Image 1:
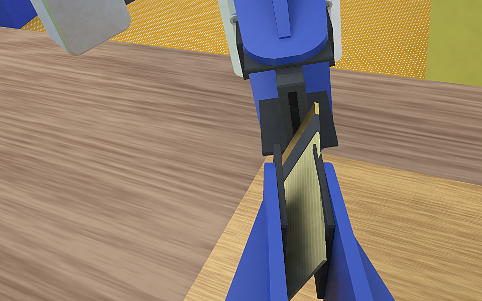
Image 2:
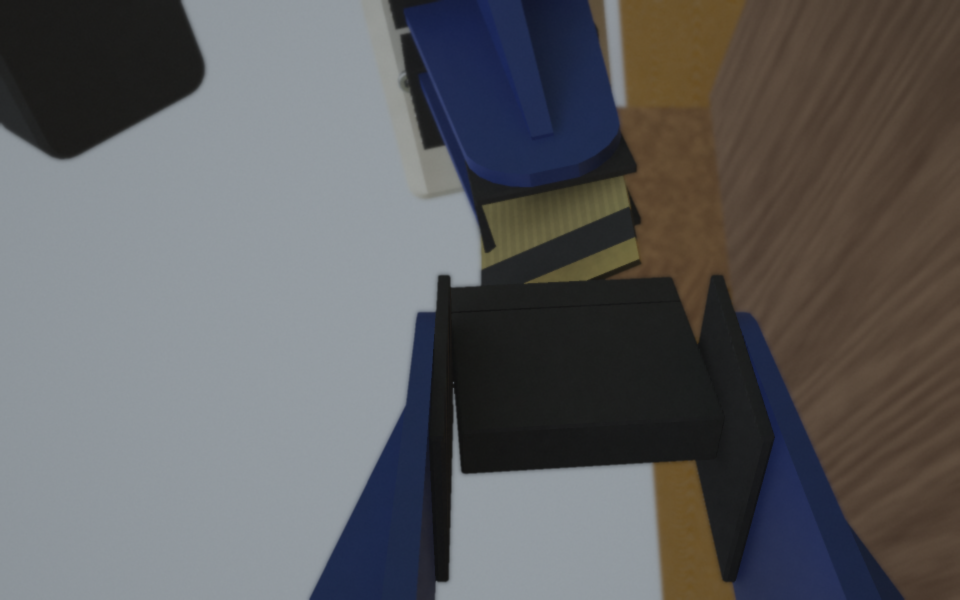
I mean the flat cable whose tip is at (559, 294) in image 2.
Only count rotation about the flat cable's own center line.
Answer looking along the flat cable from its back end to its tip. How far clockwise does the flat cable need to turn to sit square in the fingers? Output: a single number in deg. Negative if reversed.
-20
